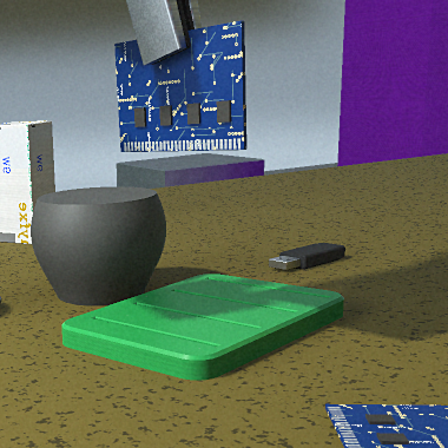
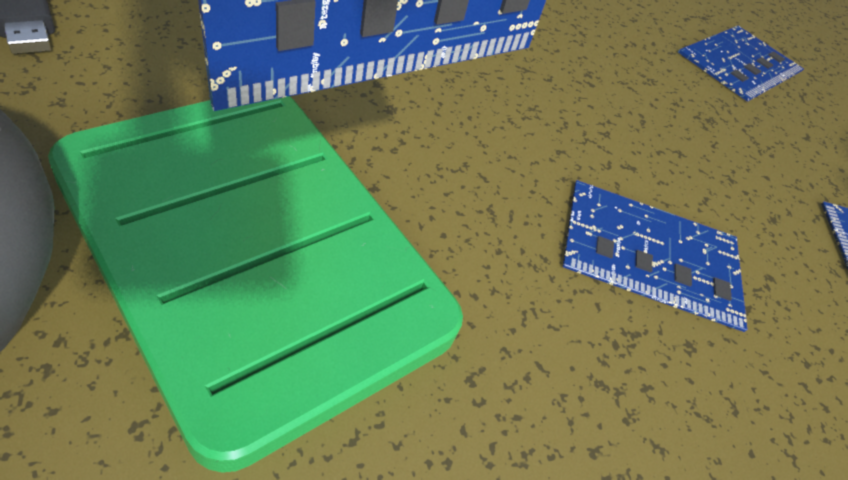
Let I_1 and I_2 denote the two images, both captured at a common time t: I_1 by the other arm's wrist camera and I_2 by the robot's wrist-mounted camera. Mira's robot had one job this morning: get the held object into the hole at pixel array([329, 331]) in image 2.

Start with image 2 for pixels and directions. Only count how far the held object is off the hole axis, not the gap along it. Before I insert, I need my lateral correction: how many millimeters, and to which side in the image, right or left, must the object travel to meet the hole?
1.9 mm, left
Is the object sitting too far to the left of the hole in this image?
No
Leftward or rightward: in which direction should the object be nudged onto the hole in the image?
Leftward
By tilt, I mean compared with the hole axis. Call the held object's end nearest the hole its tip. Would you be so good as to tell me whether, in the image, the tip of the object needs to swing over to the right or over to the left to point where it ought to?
It needs to swing 1.8° over to the left.
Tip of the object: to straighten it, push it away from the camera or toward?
Toward
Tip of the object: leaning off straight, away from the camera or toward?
Away
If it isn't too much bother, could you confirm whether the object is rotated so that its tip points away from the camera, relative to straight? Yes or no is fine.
Yes
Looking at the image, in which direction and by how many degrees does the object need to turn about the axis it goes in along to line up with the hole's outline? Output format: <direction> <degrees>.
counterclockwise 6.4
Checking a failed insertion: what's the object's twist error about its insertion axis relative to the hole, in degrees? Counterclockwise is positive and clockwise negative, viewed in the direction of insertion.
-6.4°
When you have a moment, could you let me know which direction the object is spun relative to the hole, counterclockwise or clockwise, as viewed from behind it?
Clockwise
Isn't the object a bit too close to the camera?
No
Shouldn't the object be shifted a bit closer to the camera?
Yes
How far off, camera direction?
11.4 mm too far from the camera.
